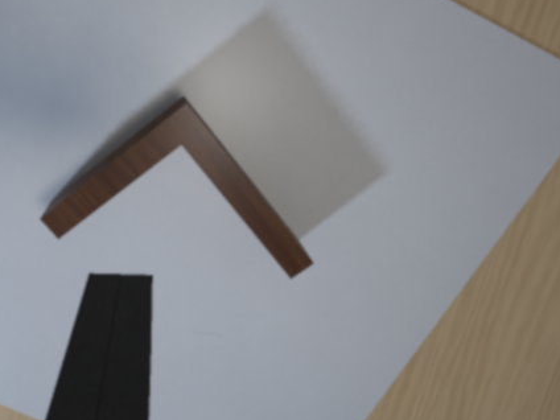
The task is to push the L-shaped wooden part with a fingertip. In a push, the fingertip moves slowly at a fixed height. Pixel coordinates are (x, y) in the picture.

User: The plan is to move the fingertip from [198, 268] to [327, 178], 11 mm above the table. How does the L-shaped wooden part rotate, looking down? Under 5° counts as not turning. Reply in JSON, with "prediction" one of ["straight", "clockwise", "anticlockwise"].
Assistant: {"prediction": "anticlockwise"}

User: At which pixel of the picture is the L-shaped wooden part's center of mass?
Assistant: [182, 181]

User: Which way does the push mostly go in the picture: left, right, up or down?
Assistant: right
